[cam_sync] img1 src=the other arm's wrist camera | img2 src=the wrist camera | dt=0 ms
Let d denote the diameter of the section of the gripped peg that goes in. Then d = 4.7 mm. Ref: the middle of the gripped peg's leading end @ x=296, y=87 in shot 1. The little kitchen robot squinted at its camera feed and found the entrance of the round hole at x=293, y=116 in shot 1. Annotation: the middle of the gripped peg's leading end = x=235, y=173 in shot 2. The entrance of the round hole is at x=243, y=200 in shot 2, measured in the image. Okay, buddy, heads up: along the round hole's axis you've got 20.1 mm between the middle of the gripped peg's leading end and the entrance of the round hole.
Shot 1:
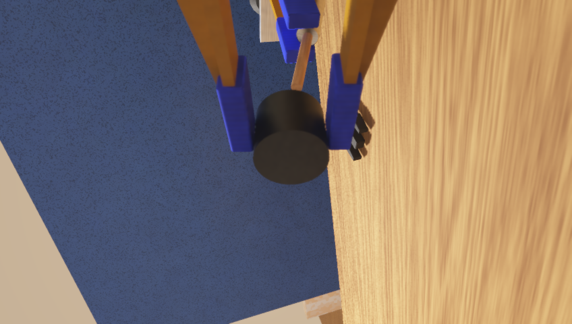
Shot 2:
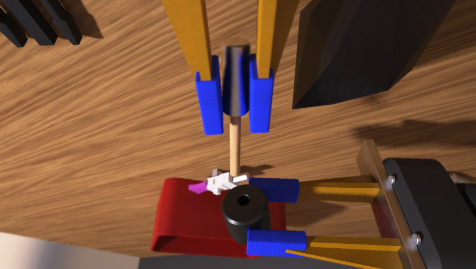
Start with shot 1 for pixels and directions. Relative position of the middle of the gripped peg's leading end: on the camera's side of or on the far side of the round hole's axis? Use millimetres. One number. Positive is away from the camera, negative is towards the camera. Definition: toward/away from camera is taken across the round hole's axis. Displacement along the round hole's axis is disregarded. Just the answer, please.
1.1

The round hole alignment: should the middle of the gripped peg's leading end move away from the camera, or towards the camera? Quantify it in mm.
Towards, 1.1 mm

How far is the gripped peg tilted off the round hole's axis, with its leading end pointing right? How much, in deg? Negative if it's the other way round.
-11

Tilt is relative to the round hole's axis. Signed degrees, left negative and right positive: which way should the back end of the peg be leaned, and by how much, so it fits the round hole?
-11°

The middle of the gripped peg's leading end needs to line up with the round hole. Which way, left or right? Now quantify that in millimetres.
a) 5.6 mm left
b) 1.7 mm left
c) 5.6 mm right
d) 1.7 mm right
b

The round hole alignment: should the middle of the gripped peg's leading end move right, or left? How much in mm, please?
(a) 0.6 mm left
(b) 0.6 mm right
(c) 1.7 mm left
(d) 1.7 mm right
c

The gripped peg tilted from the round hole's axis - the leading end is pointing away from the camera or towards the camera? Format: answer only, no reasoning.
Away
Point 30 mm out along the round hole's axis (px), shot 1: x=291, y=72
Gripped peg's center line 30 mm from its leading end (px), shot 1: x=306, y=41
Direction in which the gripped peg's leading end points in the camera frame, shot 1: [-0.17, 0.81, -0.56]
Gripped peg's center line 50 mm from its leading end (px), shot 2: x=235, y=73
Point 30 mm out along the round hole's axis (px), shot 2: x=233, y=162
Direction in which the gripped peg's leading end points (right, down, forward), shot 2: [-0.01, 0.83, 0.55]
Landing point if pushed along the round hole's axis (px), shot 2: x=241, y=197
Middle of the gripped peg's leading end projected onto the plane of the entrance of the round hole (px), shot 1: x=298, y=118

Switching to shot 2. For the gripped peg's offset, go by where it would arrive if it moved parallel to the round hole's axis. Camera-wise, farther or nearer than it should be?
Farther

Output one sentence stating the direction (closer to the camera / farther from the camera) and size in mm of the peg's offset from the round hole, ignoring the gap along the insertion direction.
The peg is 1.9 mm farther from the camera.
